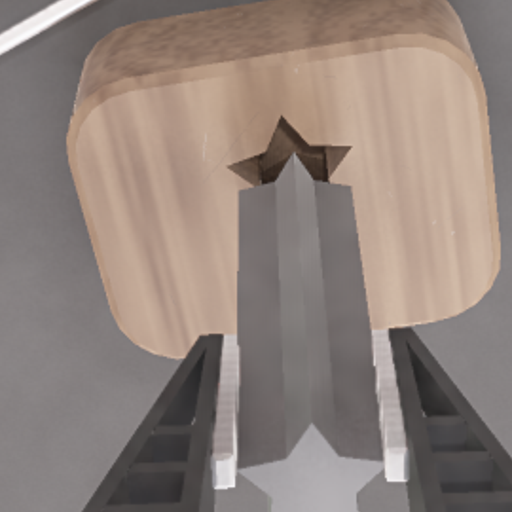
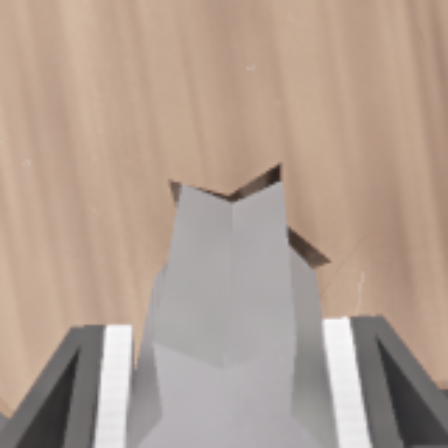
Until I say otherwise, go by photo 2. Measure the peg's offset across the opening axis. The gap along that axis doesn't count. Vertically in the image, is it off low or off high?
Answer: High
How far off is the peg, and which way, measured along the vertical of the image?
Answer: 1.2 mm toward the top
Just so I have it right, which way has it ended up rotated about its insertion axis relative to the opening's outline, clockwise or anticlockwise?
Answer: Clockwise
